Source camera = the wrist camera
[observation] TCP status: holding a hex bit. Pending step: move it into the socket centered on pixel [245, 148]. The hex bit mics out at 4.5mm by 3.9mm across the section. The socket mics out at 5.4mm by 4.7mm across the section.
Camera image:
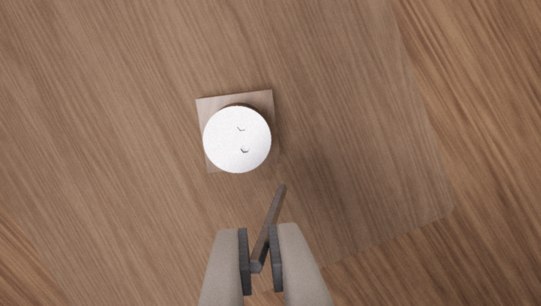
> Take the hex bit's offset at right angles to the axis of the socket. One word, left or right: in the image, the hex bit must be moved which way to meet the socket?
left
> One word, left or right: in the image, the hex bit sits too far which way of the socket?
right
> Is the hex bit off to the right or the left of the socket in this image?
The right
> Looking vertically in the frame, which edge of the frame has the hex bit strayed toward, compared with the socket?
The bottom edge
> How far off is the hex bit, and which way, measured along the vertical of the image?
10 mm toward the bottom
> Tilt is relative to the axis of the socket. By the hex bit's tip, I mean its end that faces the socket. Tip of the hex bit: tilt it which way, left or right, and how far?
10.6° to the left
